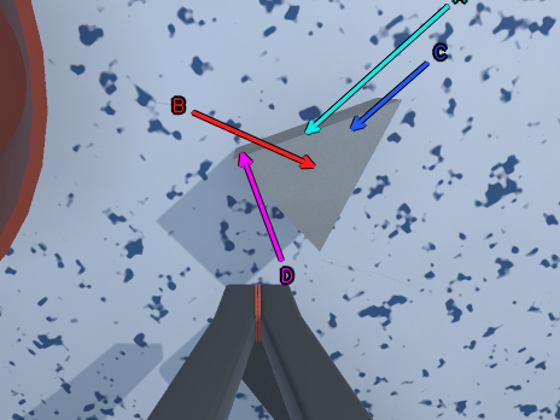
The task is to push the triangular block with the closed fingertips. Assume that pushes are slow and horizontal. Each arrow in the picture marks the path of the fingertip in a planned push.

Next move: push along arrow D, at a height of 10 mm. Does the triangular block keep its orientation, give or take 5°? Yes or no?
No
